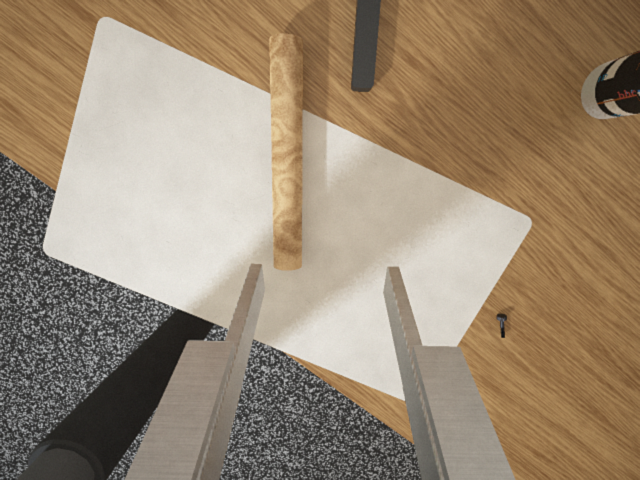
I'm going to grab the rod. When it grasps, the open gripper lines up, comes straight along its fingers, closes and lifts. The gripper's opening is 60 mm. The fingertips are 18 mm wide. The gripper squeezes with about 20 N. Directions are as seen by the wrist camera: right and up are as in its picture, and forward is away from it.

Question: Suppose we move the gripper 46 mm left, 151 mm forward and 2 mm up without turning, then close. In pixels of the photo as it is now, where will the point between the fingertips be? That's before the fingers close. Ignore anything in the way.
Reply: (275, 257)

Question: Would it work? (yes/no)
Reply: yes

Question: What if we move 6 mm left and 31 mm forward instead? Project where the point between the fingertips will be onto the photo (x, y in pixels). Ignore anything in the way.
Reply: (313, 272)

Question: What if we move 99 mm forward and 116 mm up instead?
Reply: (322, 120)

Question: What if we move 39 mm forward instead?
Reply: (323, 271)

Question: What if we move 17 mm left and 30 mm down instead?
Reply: (289, 338)
